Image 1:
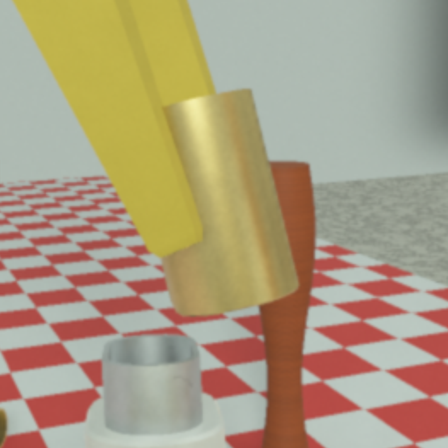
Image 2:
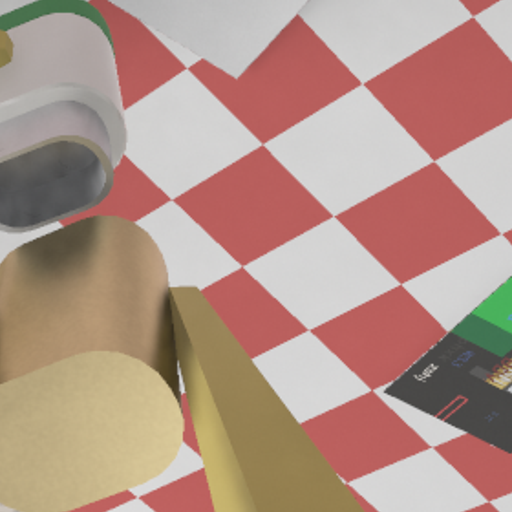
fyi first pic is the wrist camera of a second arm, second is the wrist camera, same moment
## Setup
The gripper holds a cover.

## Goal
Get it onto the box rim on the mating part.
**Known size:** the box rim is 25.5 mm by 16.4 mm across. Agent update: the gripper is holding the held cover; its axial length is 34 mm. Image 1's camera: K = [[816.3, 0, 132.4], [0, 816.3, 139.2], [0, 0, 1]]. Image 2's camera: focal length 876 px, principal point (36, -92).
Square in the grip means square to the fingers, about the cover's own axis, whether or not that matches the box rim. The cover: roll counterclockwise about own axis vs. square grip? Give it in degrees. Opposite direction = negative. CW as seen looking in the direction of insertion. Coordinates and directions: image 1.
24
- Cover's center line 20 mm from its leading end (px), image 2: (74, 363)
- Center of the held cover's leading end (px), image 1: (232, 294)
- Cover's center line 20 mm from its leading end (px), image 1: (205, 182)
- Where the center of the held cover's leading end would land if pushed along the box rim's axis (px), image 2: (77, 246)
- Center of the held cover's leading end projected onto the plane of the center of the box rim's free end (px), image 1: (235, 344)
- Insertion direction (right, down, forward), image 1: [0.05, 1.00, -0.04]

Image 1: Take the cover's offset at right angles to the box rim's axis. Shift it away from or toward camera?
Toward

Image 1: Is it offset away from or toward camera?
Away
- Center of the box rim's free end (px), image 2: (41, 185)
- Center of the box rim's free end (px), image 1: (150, 349)
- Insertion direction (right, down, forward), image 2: [0.00, -0.34, 0.94]
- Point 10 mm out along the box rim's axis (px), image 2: (42, 224)
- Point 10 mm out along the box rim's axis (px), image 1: (147, 290)

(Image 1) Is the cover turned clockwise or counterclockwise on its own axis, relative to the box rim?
Counterclockwise

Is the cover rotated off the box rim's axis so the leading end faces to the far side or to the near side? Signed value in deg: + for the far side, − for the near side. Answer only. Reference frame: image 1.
1
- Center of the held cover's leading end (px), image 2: (79, 282)

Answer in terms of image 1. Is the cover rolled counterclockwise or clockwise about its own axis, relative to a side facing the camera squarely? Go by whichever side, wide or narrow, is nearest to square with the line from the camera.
Counterclockwise

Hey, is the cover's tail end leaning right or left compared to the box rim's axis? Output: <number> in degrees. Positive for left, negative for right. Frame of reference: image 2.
4

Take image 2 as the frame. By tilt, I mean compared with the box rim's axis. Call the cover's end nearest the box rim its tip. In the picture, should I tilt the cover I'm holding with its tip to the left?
Yes
